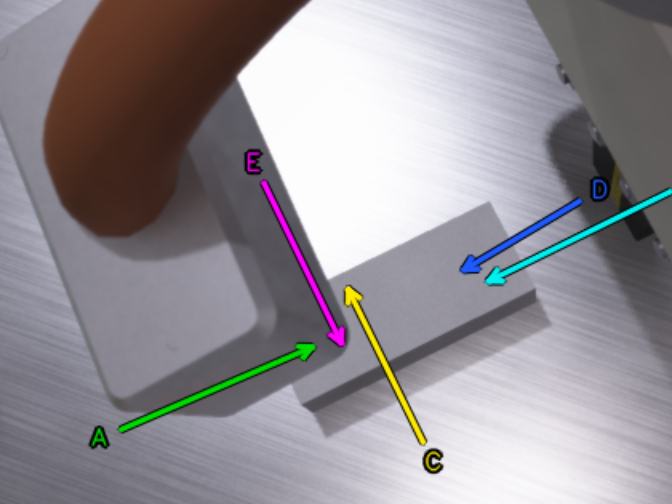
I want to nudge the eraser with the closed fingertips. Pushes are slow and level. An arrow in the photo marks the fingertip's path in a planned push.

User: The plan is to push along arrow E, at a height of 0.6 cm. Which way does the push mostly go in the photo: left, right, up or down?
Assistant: down

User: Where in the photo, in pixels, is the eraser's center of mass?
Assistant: (400, 307)

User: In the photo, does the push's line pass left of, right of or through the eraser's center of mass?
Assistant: Left of it

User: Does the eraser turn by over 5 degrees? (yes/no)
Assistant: yes
